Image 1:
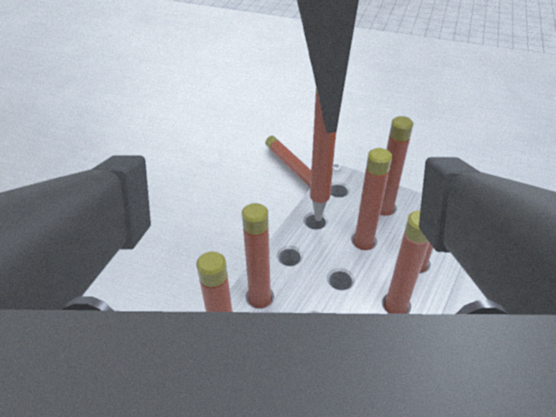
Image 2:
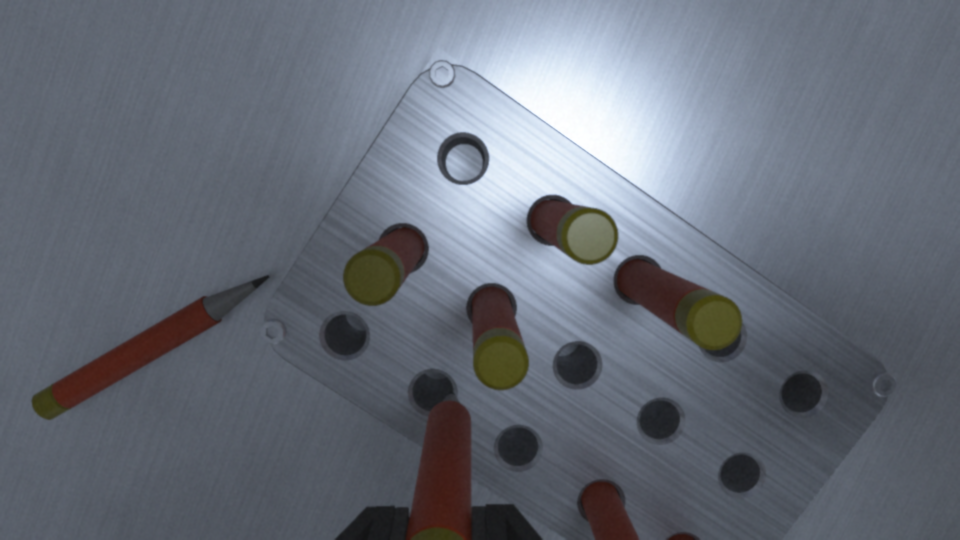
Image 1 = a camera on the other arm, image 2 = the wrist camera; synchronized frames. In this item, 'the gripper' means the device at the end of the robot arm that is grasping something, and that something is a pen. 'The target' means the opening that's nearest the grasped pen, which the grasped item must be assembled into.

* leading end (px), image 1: (317, 226)
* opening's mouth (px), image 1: (315, 220)
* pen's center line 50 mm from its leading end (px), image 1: (323, 153)
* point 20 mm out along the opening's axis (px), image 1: (317, 194)
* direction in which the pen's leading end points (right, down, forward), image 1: [0.01, 0.71, 0.70]
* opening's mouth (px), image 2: (432, 392)
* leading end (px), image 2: (452, 393)
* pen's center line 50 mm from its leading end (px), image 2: (445, 469)
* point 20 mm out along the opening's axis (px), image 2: (428, 417)
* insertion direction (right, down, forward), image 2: [-0.02, -0.14, 0.99]
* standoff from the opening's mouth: 0.13 cm
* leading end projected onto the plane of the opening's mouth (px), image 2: (452, 391)
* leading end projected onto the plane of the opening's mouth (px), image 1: (317, 227)
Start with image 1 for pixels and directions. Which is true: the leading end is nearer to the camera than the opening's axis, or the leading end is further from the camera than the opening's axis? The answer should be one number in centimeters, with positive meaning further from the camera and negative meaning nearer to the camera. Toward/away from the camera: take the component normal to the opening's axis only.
-0.52
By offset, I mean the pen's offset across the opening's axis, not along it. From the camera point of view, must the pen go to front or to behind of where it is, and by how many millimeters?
To behind, 5.2 mm
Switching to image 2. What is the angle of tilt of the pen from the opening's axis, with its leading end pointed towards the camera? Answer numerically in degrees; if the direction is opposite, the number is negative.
0
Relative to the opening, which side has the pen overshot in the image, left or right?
Right
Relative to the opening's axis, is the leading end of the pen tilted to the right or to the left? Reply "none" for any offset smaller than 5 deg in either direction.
none
